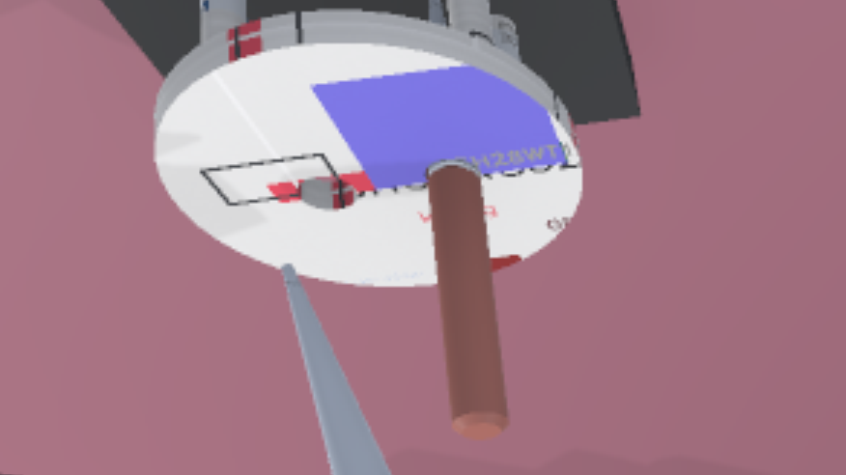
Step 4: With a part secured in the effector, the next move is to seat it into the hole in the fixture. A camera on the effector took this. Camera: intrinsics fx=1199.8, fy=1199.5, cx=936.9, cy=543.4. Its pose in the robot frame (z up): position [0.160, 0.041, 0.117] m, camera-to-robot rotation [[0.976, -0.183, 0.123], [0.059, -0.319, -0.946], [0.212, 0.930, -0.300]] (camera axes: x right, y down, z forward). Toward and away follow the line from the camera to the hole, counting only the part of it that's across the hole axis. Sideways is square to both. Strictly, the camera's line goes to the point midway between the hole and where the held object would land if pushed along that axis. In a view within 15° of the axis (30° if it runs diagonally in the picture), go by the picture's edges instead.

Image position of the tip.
[287, 266]
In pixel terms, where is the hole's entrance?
[327, 193]
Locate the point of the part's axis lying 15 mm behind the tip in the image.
[327, 380]
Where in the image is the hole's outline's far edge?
[327, 209]
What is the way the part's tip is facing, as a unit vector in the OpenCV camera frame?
[-0.41, -0.89, 0.20]
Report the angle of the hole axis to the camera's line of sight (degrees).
54
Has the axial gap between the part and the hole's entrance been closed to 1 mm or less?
no
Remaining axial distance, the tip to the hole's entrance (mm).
18.3 mm
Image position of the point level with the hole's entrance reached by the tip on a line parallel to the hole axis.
[279, 134]
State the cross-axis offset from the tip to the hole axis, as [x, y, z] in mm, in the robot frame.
[0.6, -11.9, 0.0]
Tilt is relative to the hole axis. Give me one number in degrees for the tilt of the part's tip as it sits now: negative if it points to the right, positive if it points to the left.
+13°
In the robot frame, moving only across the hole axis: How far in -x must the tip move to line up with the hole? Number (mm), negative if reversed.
-0.6
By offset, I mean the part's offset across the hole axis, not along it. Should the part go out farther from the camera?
Yes
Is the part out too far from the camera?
No
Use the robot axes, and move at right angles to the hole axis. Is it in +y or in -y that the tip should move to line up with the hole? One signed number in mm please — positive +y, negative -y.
-11.9
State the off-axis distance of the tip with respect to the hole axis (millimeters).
12.0
